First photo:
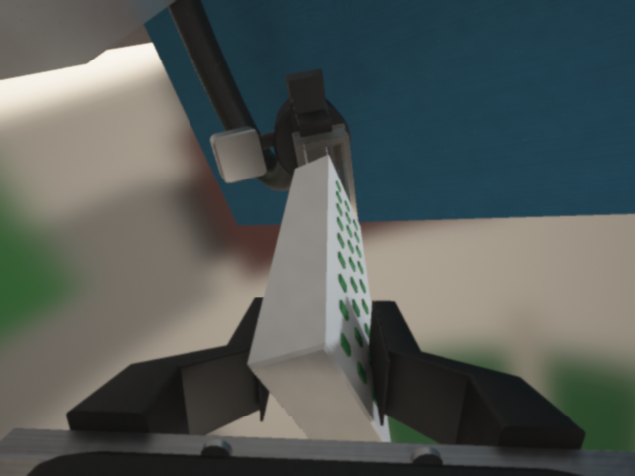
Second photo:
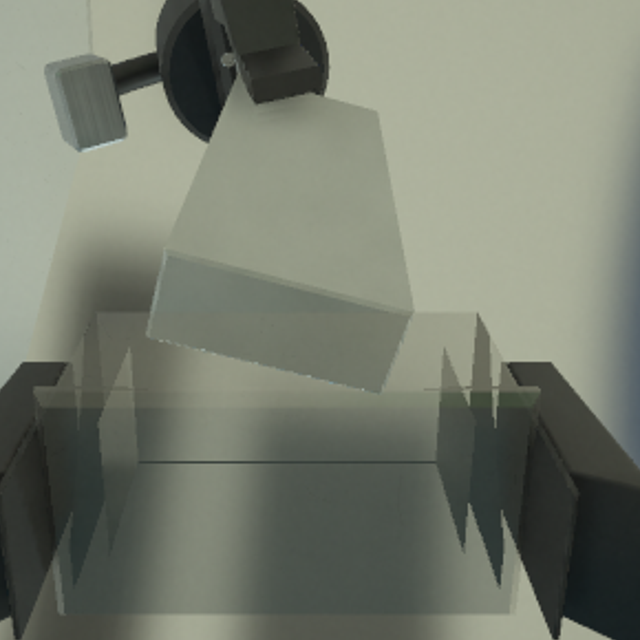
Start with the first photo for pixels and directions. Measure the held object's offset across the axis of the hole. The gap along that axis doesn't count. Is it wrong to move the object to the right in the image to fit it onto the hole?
No
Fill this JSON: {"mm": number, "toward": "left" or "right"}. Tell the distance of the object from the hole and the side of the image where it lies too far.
{"mm": 2, "toward": "left"}
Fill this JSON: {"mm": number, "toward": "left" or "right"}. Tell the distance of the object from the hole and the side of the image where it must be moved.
{"mm": 2, "toward": "right"}
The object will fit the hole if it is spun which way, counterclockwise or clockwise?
clockwise
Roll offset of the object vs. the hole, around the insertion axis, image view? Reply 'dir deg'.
ccw 15
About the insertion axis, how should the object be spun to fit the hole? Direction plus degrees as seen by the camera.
CW 15°
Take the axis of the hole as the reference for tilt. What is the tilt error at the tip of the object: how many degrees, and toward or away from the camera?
2° toward the camera
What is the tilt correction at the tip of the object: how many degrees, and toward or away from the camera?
2° away from the camera
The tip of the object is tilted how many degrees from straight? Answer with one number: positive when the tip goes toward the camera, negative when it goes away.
+2°
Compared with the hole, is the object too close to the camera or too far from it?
Too close
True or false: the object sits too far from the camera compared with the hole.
False
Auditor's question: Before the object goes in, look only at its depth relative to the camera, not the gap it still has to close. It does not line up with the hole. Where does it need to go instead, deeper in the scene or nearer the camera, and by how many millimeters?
Deeper in the scene, 2 mm
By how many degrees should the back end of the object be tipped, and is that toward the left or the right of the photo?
7°, toward the right.
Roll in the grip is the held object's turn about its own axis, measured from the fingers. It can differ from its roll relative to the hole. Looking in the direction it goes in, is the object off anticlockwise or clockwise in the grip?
anticlockwise
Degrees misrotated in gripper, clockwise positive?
-24°
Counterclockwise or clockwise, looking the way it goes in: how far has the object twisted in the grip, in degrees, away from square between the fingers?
counterclockwise, 24 degrees
